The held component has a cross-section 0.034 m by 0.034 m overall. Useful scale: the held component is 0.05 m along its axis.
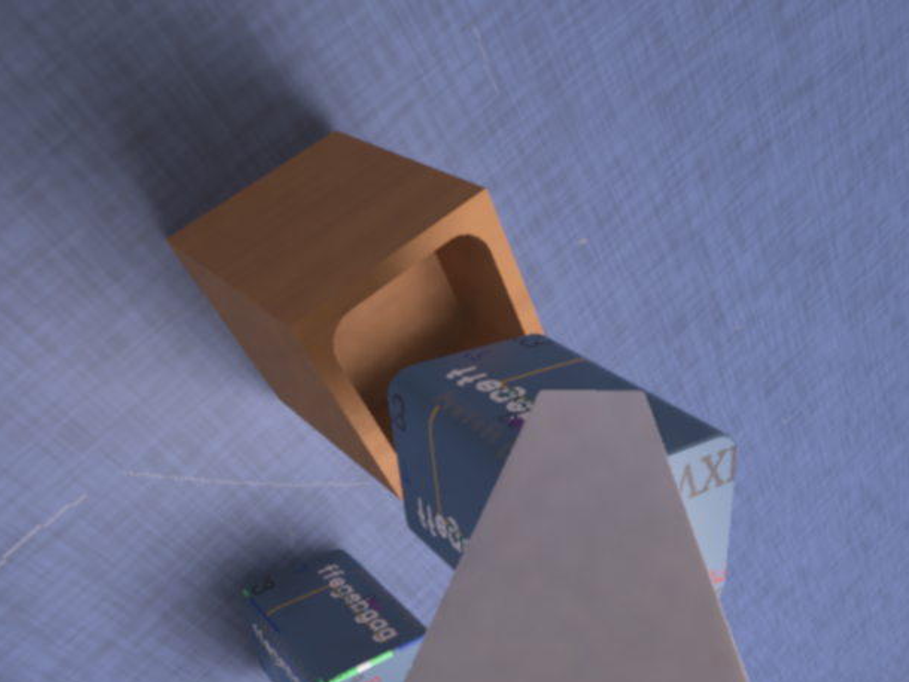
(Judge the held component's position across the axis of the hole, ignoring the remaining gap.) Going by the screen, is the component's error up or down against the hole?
The error is down on the screen.
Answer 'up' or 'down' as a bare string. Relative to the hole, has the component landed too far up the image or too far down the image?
down
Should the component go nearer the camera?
No
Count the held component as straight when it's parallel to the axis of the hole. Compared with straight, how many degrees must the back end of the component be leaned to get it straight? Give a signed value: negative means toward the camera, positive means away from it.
+3°
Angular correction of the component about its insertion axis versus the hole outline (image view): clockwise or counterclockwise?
counterclockwise
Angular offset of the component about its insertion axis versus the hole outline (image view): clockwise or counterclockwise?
clockwise
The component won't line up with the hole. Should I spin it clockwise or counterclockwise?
Spin it 22° counterclockwise.
